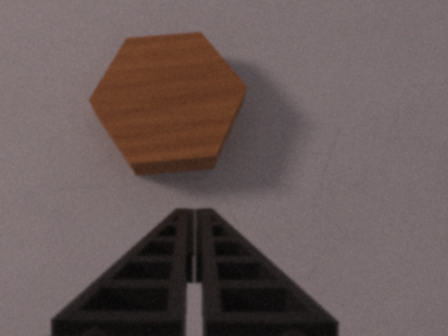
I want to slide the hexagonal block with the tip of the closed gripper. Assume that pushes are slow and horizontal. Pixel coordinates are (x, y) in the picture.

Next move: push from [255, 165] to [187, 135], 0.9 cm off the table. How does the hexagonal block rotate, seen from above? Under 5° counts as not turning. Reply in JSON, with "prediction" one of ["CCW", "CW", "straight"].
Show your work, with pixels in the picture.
In the picture, it goes mostly left.
The center of mass is at [169, 102].
The push's line passes below the center of mass.
Pushing left, below the center of mass, turns it clockwise.
Answer: {"prediction": "CW"}
